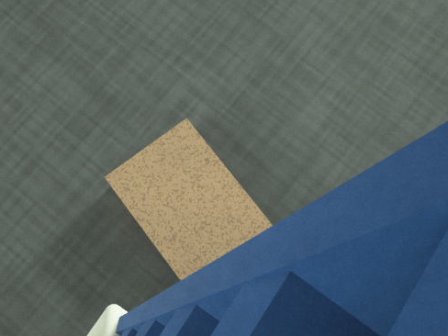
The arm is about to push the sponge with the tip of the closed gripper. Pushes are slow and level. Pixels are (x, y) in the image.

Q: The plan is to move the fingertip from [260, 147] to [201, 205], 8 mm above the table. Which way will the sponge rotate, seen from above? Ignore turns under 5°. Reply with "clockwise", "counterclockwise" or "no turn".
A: no turn
